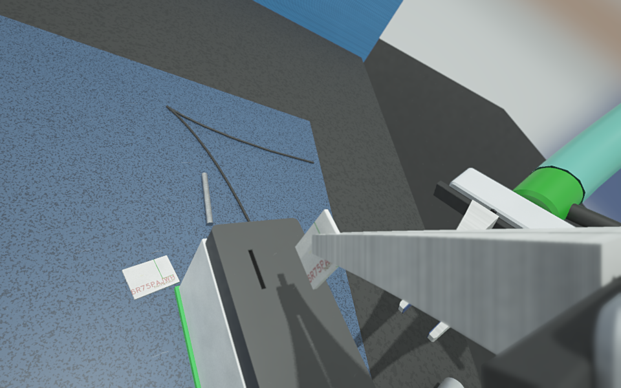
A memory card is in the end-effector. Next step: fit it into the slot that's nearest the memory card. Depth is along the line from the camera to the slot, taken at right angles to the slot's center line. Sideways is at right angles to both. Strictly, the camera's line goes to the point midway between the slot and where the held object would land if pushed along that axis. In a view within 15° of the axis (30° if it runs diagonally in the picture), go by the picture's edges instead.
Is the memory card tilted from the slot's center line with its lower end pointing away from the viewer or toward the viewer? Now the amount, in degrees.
0°
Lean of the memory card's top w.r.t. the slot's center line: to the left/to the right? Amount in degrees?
left, 1°
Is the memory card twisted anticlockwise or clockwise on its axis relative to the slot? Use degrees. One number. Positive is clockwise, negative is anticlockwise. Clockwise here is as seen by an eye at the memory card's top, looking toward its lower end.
2
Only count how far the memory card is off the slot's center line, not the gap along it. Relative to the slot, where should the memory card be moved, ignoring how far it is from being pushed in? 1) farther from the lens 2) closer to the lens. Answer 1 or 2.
1
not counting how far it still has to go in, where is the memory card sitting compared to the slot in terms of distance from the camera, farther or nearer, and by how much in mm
nearer, 1.4 mm
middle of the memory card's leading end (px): (305, 267)
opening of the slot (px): (257, 268)
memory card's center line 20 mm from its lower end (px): (324, 245)
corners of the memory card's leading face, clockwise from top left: (294, 247), (298, 246), (316, 288), (312, 289)
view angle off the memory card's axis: 41°
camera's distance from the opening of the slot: 19.1 cm
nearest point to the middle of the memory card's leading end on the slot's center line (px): (277, 240)
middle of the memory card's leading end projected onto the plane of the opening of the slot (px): (281, 292)
